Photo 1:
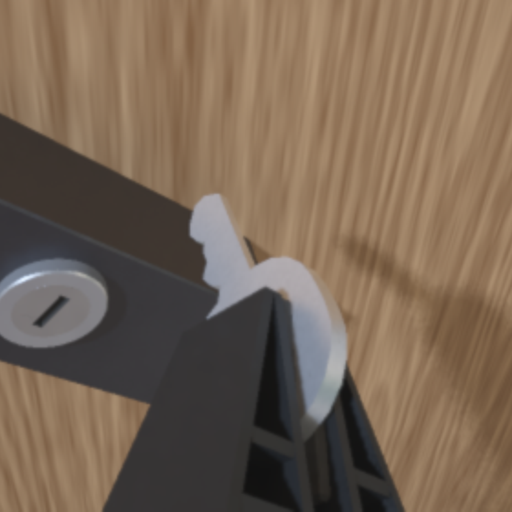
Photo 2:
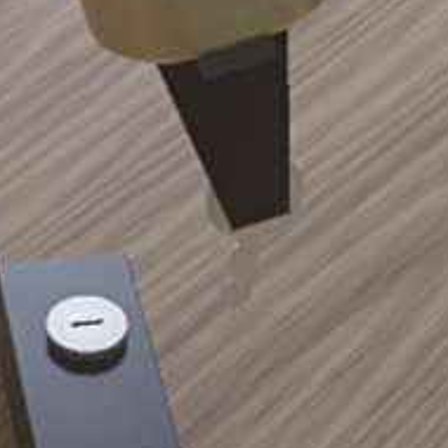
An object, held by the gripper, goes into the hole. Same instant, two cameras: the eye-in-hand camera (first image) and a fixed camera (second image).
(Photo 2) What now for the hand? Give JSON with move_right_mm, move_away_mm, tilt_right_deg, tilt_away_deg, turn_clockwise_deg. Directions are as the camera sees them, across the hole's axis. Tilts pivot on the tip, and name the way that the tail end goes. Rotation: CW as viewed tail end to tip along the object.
{"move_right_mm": -38.6, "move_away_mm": -5.6, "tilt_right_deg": -5, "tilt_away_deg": -7, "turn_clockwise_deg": 0}
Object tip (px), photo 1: (203, 203)
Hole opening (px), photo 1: (51, 311)
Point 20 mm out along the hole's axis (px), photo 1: (55, 406)
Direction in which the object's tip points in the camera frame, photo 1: [-0.27, -0.40, 0.87]
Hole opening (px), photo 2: (86, 323)
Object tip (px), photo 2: (232, 306)
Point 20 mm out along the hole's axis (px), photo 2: (90, 267)
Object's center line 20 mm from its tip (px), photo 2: (244, 245)
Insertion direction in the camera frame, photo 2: [-0.12, 0.82, 0.56]
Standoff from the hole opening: 4.3 mm
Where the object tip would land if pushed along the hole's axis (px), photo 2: (230, 318)
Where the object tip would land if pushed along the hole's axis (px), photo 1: (198, 187)
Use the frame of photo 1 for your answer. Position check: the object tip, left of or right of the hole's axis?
Right
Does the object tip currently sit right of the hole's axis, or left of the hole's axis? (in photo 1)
Right
